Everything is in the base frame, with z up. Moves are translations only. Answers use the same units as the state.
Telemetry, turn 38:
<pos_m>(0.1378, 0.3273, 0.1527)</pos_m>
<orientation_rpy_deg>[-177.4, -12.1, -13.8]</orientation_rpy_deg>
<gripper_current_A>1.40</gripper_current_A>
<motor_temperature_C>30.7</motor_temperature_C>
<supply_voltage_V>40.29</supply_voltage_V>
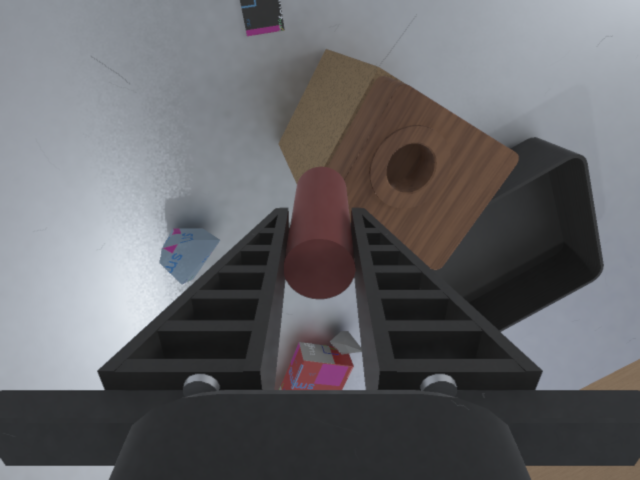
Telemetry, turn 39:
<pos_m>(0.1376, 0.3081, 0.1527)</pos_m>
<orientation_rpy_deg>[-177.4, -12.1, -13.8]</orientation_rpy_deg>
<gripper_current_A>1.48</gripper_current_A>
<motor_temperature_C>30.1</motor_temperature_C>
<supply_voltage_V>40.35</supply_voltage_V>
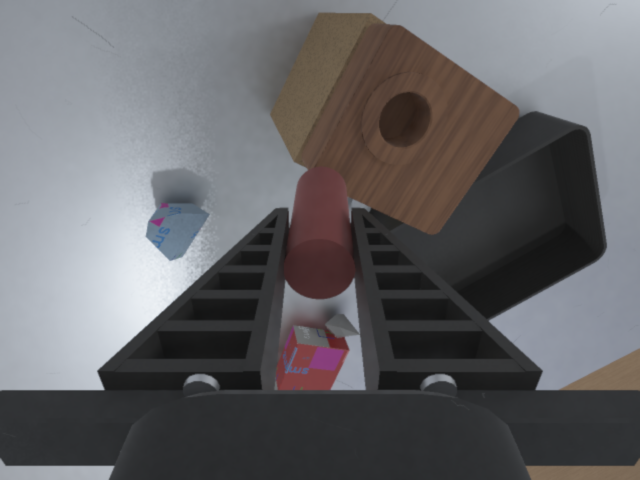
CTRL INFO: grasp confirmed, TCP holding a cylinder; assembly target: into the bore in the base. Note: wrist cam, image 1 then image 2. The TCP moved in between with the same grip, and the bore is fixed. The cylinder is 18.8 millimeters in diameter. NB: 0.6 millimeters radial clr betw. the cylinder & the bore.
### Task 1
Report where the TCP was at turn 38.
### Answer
(0.1378, 0.3273, 0.1527)
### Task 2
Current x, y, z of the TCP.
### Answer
(0.1376, 0.3081, 0.1527)
